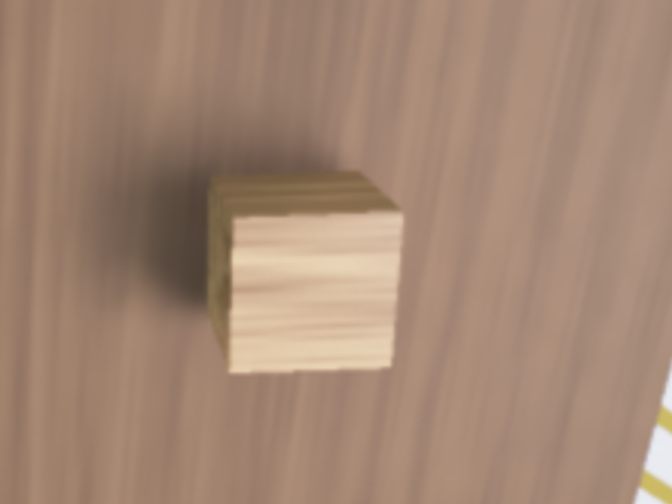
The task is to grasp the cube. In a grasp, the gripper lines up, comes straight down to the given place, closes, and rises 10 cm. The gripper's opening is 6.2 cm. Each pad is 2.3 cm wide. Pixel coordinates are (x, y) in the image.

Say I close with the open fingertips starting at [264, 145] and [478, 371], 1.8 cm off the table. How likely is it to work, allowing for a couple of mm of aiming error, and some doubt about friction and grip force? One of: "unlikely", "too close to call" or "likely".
too close to call
